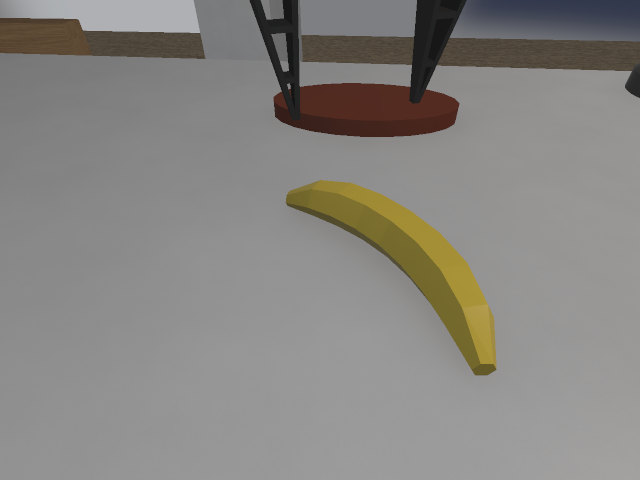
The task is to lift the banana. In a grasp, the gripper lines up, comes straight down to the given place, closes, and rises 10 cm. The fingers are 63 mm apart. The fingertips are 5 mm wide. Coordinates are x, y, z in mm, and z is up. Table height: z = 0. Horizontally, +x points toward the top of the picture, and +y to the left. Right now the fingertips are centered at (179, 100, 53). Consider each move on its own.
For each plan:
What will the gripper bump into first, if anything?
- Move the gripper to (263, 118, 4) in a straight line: The oval block
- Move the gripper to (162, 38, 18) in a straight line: Nothing
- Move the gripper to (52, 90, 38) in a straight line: Nothing
